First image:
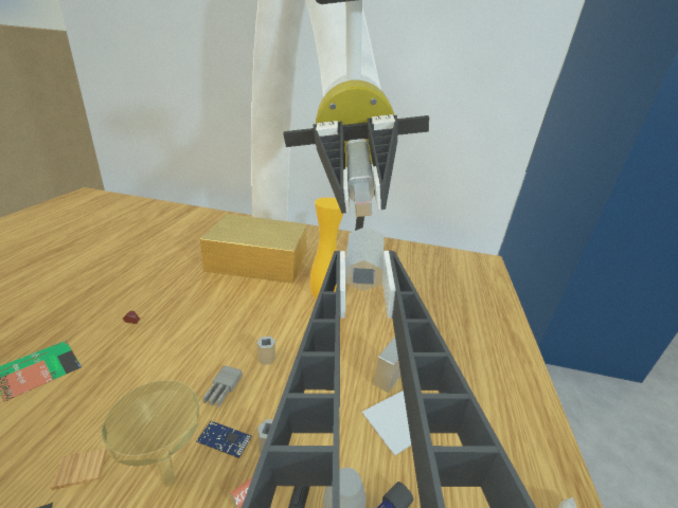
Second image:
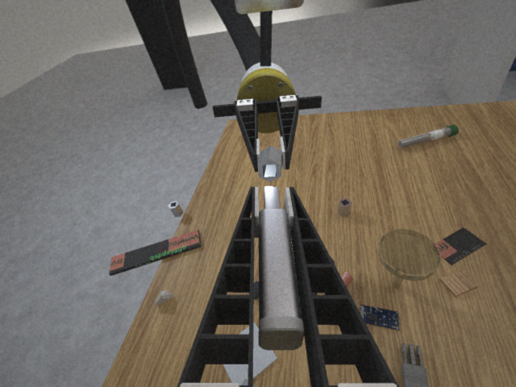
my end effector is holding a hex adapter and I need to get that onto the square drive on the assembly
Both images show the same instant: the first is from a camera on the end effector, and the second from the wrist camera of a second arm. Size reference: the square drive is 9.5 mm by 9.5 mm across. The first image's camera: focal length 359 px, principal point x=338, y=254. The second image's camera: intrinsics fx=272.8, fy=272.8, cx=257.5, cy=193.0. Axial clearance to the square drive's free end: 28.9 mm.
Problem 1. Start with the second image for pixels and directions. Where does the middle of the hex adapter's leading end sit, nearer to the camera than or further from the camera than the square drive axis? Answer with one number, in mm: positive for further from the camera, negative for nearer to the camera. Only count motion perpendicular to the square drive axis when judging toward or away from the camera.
1.9
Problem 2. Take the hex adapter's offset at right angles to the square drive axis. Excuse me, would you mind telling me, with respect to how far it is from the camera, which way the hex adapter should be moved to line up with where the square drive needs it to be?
Nearer the camera
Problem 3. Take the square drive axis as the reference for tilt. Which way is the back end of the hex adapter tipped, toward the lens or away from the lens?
Away from the lens
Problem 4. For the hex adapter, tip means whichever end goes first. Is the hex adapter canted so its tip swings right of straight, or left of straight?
Left
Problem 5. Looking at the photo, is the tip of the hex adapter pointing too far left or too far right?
It's pointing too far left.
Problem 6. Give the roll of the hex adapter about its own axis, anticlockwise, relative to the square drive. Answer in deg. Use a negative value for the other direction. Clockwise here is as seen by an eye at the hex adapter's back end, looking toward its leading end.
-6.0
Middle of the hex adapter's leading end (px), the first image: x=366, y=241
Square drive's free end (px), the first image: x=363, y=209
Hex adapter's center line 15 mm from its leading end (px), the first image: x=364, y=261
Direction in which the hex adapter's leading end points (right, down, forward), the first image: [0.11, -0.66, 0.74]
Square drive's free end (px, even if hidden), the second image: x=270, y=191
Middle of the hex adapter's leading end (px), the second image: x=269, y=170
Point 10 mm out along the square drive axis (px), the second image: x=270, y=183
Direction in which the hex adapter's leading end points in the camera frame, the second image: [-0.11, 0.53, -0.84]
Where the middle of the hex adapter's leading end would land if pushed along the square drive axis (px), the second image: x=271, y=194
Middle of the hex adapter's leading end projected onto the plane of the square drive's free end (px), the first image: x=363, y=212
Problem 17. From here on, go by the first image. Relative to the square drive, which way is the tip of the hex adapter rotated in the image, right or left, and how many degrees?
Right, 6.5 degrees
